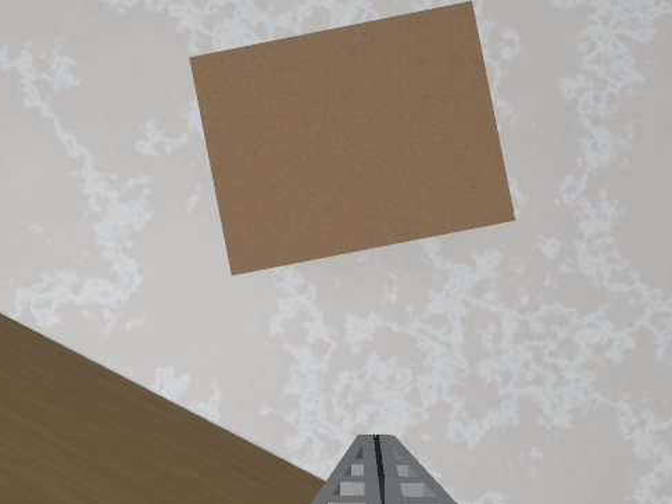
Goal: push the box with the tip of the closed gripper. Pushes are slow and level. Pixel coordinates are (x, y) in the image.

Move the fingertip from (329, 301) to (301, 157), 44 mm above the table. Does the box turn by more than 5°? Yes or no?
Yes
